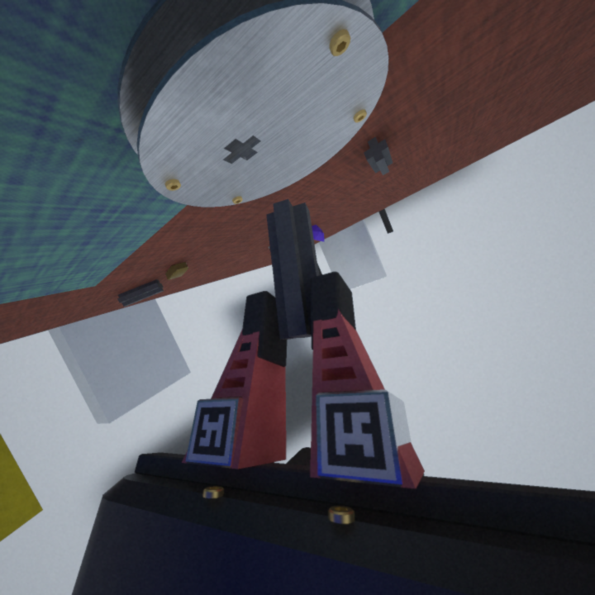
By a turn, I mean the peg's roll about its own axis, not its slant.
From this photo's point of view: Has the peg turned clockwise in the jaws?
yes
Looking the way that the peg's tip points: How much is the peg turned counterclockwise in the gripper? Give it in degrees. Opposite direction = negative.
-10.0
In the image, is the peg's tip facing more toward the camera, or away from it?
away
